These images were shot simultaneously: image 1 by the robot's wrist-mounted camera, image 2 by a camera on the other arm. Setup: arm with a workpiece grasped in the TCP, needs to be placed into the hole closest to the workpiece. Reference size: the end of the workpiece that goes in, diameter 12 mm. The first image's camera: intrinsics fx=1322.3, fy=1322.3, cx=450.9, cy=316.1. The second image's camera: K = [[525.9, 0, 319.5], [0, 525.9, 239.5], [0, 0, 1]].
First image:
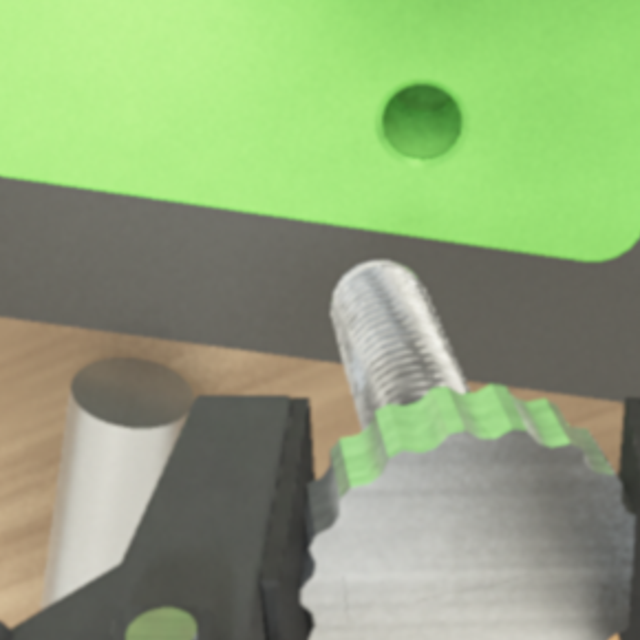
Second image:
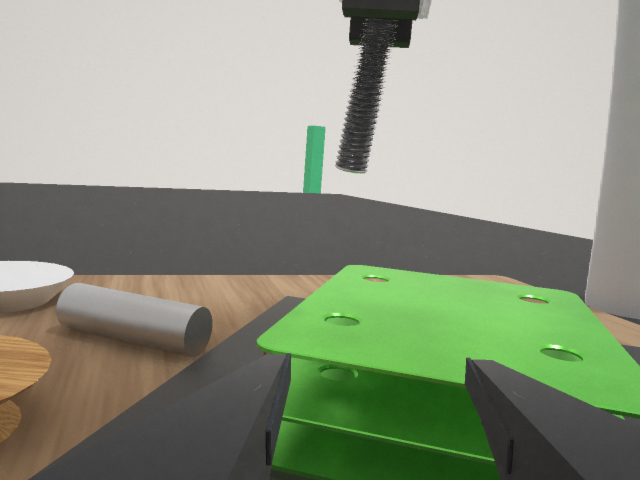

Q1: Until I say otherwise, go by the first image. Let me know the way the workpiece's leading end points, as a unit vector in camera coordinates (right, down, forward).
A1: [-0.18, -0.39, 0.90]
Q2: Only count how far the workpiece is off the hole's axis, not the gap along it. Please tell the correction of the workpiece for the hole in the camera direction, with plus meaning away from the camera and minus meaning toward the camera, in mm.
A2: -1.9 mm
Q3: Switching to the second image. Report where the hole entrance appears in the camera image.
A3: [342, 319]
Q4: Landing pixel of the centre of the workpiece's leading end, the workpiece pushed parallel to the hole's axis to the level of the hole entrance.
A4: [338, 315]
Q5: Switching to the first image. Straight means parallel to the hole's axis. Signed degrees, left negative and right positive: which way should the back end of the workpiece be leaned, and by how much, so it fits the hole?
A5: -10°
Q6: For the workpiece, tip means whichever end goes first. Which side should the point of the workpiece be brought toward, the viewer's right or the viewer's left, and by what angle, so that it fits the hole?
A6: The viewer's right, 10°
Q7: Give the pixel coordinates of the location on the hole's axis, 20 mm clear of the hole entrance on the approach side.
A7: [419, 177]
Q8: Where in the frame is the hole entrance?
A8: [422, 124]
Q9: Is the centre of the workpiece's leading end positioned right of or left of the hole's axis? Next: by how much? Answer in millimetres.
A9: left, 4.2 mm
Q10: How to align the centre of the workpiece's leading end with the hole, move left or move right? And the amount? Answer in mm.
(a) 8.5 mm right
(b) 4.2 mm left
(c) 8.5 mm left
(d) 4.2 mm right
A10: d
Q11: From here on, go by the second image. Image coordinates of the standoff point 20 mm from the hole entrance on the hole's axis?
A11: [346, 264]
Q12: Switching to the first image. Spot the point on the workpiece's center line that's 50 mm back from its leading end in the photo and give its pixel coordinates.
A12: [454, 518]
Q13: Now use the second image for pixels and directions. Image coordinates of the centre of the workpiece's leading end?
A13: [350, 169]
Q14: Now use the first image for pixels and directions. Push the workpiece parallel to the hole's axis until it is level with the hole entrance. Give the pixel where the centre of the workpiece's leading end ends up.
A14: [394, 133]
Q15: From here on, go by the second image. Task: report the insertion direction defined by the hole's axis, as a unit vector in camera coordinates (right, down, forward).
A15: [-0.07, 0.99, 0.15]
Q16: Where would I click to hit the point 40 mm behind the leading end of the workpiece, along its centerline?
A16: [374, 50]
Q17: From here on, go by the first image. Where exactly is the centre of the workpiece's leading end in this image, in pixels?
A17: [378, 303]
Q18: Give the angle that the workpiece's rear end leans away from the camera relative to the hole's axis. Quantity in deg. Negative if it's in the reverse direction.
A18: -8
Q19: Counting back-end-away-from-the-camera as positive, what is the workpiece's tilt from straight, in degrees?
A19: -8 degrees
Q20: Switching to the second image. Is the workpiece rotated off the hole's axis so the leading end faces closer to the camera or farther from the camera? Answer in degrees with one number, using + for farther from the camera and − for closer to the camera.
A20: 11
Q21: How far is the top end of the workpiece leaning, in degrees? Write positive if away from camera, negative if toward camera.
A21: -11°
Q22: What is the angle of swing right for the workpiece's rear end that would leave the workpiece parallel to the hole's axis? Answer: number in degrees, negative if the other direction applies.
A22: -7
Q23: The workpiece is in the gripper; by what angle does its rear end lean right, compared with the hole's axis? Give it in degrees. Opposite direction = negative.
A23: 7
